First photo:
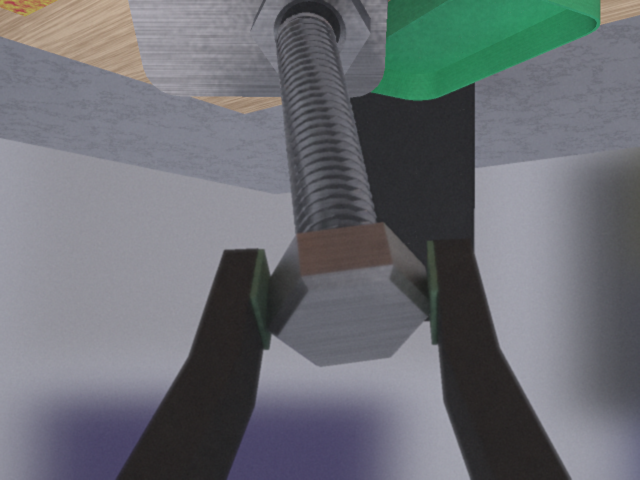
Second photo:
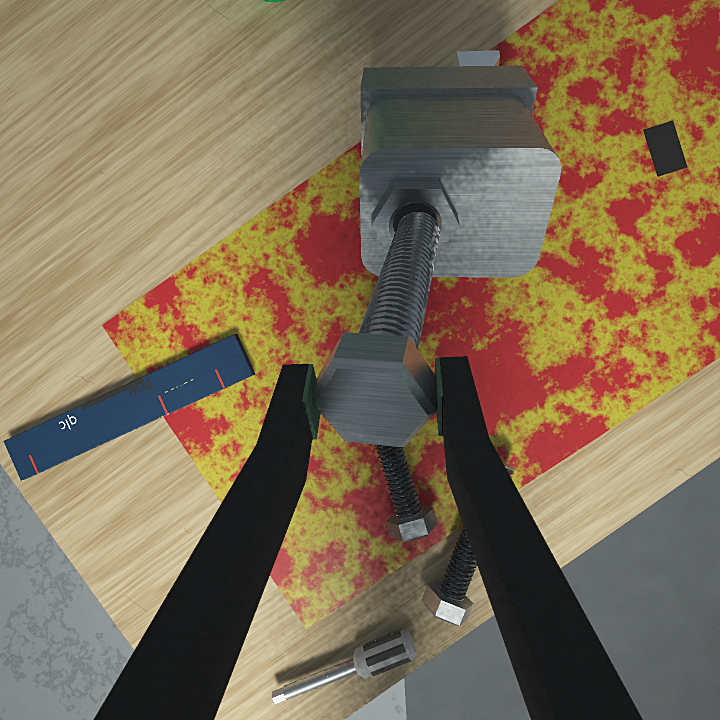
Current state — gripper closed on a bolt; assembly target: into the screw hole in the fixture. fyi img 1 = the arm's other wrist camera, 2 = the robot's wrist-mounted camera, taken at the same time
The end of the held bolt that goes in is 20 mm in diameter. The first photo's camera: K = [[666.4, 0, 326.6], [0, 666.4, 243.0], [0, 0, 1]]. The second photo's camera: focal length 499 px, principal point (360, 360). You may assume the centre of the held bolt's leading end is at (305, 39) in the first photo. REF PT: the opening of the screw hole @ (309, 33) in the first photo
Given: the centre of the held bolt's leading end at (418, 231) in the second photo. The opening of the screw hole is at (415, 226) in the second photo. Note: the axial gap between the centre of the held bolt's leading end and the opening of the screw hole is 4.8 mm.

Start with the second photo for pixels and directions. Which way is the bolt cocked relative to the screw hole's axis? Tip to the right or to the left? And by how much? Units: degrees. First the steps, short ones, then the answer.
Tip at (418, 231)
50 mm back along its center line: (403, 287)
If it were straight, that would be at (423, 298)
The difference has a component of 19.1 px to the left
At about 2.68 px/mm, that's 19.1 / 2.68 = 7.1 mm
Its rear end leans asin(7.1 / 50) = 8° that way, so its tip points to the right
Answer: right, 8°
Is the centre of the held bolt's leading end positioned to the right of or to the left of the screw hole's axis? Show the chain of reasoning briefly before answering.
Tip at (418, 231), screw hole at (415, 226)
Gap along the axis ≈ 4.8 mm
Pushed straight in, it lands at (417, 226)
Its miss has a component of 2.5 px to the right
Scale that way ≈ 2.21 px/mm
Offset = 2.5 / 2.21 = 1.1 mm
Answer: right
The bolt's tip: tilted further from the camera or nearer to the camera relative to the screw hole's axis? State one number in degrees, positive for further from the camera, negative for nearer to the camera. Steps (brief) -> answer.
Tip at (418, 231)
50 mm back along its center line: (403, 287)
If it were straight, that would be at (423, 298)
The difference has a component of 11.3 px nearer to the camera
At about 2.18 px/mm, that's 11.3 / 2.18 = 5.2 mm
Its rear end leans asin(5.2 / 50) = 6° that way, so its tip points further from the camera
Answer: 6
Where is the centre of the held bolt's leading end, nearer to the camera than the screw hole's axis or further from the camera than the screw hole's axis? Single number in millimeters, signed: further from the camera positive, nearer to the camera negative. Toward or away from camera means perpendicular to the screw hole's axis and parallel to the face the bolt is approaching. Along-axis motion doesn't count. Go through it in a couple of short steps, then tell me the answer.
The second photo: tip at (418, 231), screw hole at (415, 226)
The first photo: tip at (305, 39), screw hole at (309, 33)
Let g be the gap along the axis, d the offset away from the second photo's camera, and s the offset to the right in the second photo
s ≈ 1.1 mm
In the second photo it looks 2.7 mm out along the axis: 0.48 g + 0.88 d = 2.7
In the first photo it looks 2.0 mm out along the axis: 0.42 g - 0.87 d + 0.27 s = 2.0
Solving: g = 4.9 mm, d = 0.4 mm
Answer: 0.4
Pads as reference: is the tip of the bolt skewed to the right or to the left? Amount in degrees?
right, 8°
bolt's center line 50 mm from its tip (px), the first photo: (320, 132)
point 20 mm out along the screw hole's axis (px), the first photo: (305, 61)
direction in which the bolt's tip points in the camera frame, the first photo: [-0.11, -0.72, 0.68]
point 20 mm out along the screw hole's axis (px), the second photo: (416, 249)
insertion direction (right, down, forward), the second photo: [0.05, -0.69, 0.73]
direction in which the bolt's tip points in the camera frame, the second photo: [0.20, -0.61, 0.77]
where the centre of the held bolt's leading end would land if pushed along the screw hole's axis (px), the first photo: (306, 32)
